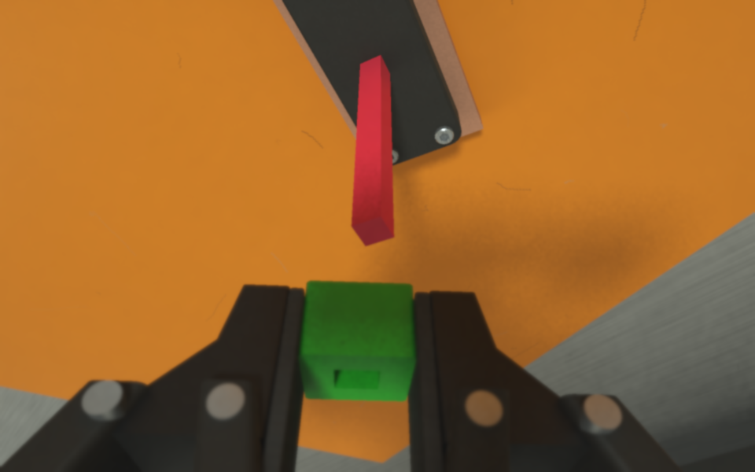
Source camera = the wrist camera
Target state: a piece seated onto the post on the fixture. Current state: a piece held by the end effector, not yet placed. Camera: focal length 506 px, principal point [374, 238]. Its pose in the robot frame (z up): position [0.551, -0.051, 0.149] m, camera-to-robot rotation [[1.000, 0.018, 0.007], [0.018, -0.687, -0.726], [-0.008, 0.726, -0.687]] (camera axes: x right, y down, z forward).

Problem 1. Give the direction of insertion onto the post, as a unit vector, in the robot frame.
[0.00, 0.00, -1.00]
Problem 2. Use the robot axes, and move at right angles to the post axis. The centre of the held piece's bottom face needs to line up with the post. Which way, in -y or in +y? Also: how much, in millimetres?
1.4 mm +y
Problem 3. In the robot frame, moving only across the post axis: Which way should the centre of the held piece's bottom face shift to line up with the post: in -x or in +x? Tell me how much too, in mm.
2.3 mm +x
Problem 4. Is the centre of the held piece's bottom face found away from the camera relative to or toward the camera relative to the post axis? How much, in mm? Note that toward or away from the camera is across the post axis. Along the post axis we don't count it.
1.4 mm away
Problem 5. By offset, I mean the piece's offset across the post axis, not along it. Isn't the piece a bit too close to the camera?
No
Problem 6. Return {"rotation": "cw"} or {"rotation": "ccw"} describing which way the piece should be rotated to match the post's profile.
{"rotation": "ccw"}
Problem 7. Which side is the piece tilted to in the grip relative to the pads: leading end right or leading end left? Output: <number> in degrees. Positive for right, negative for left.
0
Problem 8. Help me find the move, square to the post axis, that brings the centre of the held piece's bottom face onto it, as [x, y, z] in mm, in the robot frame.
[2.3, 1.4, 0.0]
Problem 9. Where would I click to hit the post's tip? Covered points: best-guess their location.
[372, 231]
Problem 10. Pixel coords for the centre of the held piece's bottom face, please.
[358, 308]
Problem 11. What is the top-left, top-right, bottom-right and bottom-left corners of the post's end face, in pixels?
[351, 226], [380, 216], [394, 237], [365, 246]
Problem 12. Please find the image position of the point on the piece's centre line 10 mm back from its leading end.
[357, 361]
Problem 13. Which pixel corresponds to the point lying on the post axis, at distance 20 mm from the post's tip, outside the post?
[371, 316]
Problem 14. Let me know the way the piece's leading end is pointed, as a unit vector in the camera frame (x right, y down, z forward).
[0.01, -0.78, 0.63]
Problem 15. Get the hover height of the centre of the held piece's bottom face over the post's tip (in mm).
17.3
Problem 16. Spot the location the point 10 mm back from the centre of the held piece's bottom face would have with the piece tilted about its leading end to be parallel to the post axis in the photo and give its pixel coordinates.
[357, 359]
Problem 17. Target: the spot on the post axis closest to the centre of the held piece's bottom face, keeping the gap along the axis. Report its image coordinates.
[371, 303]
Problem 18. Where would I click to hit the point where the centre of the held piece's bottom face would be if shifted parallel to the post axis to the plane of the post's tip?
[361, 236]
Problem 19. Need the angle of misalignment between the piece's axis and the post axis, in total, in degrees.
5
